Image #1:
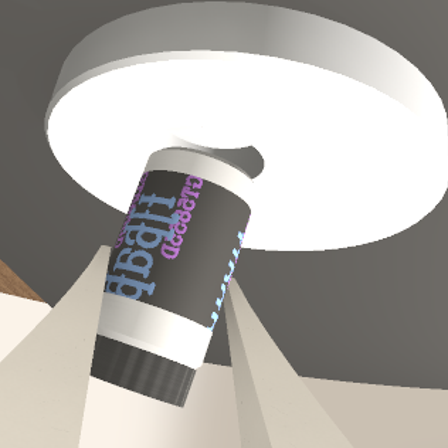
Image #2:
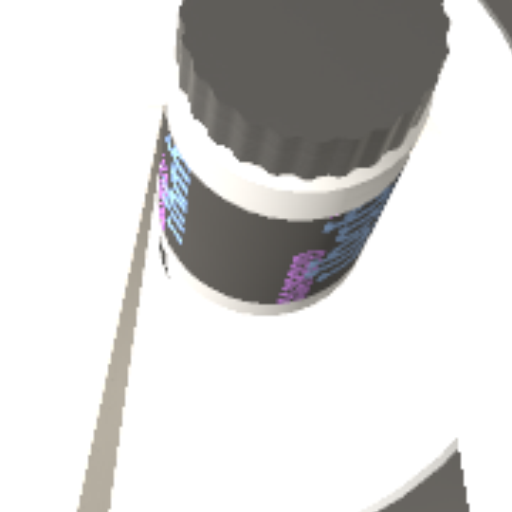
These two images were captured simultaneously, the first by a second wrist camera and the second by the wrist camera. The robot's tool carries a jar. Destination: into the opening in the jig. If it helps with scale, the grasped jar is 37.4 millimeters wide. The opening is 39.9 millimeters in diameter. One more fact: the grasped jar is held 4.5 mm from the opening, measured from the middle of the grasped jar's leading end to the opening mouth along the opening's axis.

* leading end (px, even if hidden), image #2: [261, 221]
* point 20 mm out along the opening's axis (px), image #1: [193, 213]
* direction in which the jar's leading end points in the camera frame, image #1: [0.33, -0.84, 0.43]
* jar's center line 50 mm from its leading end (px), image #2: [294, 99]
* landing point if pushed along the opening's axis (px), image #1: [206, 159]
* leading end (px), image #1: [204, 171]
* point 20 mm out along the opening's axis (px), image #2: [265, 203]
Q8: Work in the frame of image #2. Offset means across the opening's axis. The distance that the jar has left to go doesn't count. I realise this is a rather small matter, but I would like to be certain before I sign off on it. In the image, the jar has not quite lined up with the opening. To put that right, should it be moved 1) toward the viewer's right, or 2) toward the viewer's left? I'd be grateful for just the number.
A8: 1
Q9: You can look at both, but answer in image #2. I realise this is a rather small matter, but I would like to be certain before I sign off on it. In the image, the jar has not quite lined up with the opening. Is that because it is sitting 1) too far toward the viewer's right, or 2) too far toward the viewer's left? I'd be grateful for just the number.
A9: 2
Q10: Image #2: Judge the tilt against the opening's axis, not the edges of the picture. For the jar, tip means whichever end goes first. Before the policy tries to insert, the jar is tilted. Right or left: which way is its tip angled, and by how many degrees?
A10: Left, 6.7 degrees
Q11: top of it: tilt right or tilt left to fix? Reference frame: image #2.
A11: left
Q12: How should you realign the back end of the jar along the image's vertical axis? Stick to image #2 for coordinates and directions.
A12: Tilt it down
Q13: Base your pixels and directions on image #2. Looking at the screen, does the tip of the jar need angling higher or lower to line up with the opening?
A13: Higher
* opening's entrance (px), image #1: [204, 157]
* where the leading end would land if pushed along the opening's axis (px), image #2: [261, 227]
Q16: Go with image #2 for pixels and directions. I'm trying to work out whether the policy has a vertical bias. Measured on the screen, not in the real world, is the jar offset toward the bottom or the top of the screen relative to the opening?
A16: Top
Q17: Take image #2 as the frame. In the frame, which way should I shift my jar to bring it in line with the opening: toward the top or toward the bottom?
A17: bottom
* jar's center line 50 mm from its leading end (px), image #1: [153, 316]
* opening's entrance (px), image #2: [267, 233]
